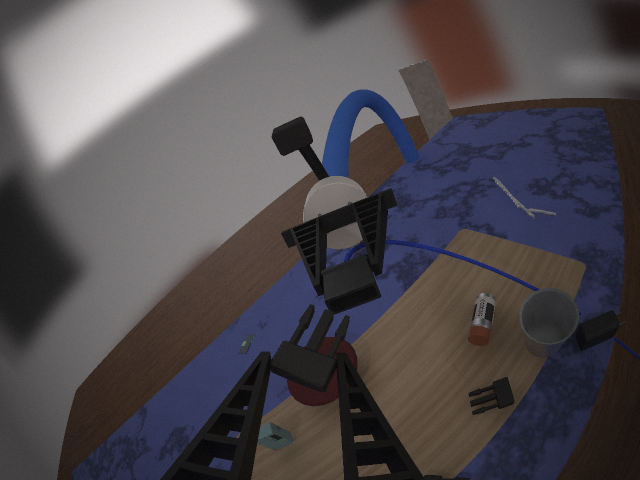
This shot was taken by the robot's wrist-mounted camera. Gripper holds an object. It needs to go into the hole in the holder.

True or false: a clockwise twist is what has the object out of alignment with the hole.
True
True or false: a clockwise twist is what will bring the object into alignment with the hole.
False
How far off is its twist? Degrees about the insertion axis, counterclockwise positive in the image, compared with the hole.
-25
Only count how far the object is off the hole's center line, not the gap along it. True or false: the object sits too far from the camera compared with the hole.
True
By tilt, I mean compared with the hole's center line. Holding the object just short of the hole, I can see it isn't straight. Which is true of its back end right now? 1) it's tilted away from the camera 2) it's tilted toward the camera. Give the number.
1
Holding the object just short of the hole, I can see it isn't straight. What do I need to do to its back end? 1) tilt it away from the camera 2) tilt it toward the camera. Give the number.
2
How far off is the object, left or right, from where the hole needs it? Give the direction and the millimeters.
14.8 mm left
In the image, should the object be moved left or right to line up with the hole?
Right
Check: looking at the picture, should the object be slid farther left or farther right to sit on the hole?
Farther right
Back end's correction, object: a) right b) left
a
